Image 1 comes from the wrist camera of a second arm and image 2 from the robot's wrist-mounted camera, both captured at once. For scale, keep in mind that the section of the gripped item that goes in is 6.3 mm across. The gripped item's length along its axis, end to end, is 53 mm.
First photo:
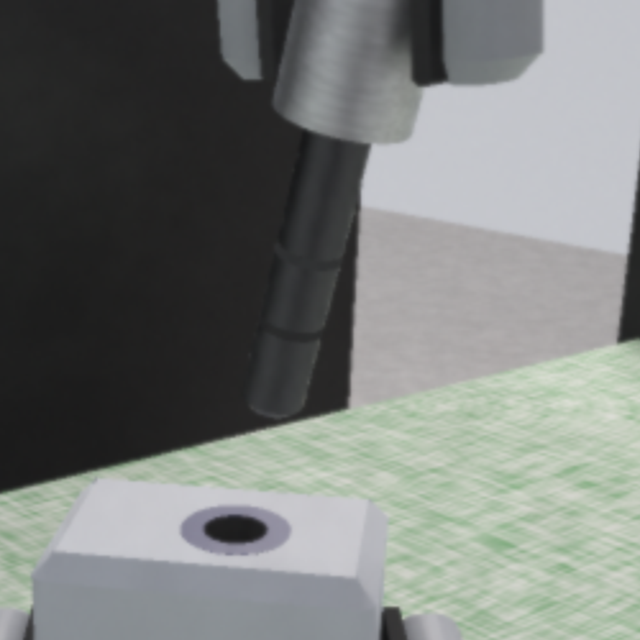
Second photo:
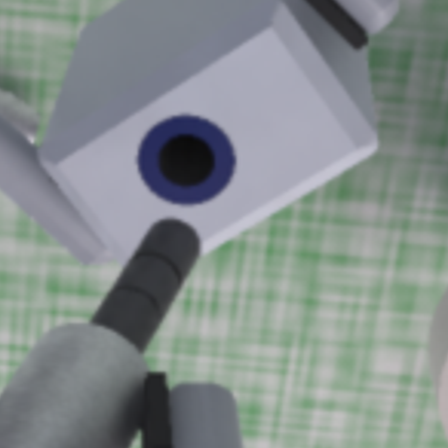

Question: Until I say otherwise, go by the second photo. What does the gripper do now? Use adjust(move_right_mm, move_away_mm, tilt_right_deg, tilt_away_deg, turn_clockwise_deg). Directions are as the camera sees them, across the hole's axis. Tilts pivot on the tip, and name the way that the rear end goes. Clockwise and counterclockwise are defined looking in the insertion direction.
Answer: adjust(-0.1, -4.4, 12, -4, 0)
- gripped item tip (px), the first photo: [270, 406]
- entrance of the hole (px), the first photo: [235, 529]
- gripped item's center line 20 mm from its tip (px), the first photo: [316, 221]
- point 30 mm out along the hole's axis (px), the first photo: [239, 243]
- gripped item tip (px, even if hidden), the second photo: [176, 239]
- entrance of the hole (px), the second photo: [186, 160]
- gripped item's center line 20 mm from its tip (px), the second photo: [121, 329]
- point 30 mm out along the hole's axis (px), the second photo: [170, 275]
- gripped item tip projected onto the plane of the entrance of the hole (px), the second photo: [182, 194]
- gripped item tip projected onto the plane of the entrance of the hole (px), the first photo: [267, 517]
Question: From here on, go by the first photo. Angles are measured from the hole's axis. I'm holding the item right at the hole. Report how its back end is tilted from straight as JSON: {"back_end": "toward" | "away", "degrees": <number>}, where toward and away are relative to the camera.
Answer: {"back_end": "toward", "degrees": 6.6}
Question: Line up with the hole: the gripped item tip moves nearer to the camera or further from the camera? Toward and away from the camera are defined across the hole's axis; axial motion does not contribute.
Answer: nearer
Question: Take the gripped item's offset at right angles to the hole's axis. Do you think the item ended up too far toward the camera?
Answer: No
